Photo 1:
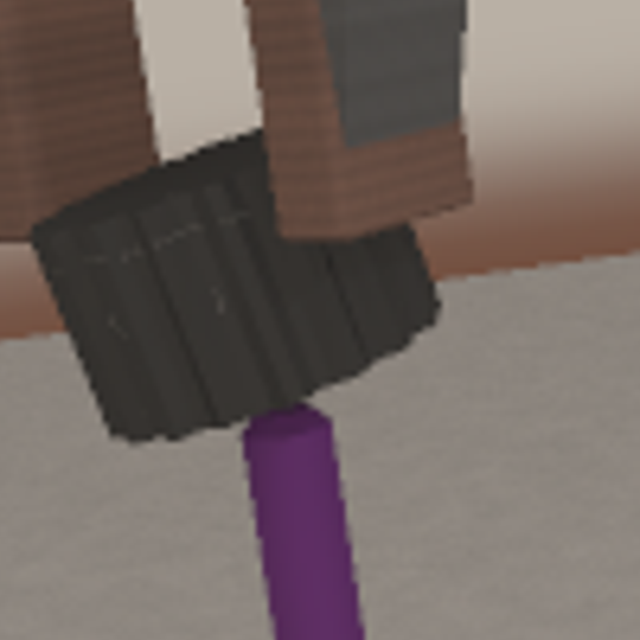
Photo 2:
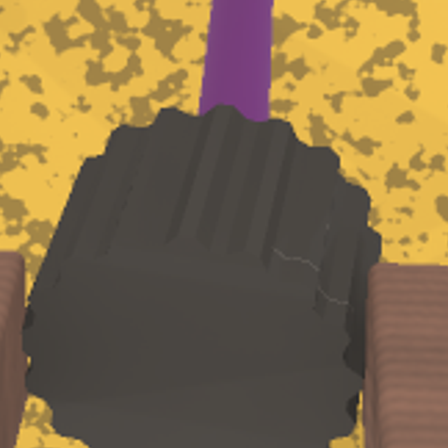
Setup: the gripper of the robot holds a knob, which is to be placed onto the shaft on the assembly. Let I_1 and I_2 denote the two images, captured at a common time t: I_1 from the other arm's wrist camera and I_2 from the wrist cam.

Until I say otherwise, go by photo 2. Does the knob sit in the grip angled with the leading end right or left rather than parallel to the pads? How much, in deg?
right, 7°
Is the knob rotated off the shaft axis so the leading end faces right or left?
right
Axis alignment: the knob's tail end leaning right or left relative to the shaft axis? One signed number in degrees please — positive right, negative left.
-7
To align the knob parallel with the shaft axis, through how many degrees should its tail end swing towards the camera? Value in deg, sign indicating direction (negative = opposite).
+10
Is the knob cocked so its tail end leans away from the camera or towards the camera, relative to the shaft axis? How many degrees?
away, 10°
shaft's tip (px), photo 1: [283, 410]
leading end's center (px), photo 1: [277, 369]
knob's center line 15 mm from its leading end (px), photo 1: [210, 199]
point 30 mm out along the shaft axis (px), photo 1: [225, 46]
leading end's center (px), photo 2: [223, 233]
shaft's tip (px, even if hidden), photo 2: [225, 214]
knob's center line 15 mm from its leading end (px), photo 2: [193, 349]
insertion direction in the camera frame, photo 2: [0.03, -0.33, 0.94]
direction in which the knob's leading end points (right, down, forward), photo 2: [0.16, -0.48, 0.86]
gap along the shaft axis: 3.5 mm
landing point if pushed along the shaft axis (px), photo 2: [225, 214]
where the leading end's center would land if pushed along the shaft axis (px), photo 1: [283, 410]
